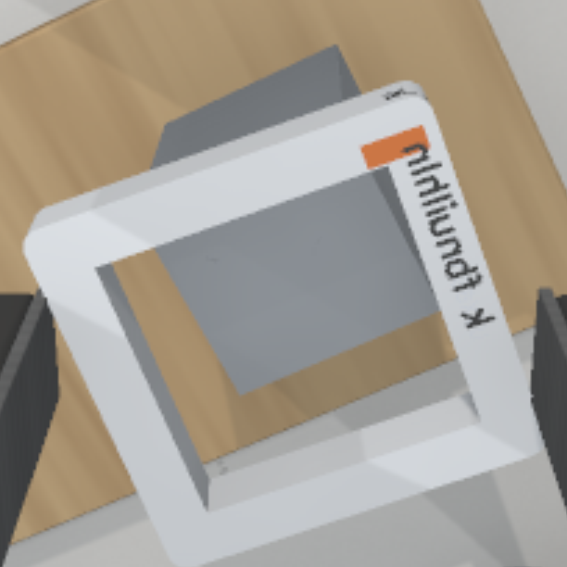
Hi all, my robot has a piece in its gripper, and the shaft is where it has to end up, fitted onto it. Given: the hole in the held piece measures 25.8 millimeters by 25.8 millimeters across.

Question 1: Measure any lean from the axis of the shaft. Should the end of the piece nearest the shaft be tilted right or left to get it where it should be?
right

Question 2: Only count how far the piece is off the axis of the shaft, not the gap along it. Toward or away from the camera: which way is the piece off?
Away from the camera

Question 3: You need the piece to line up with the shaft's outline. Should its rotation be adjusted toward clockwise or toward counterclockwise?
It should be adjusted toward counterclockwise.

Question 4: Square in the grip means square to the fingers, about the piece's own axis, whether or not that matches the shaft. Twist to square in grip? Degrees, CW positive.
+20°

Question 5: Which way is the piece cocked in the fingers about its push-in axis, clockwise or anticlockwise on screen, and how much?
anticlockwise, 20°
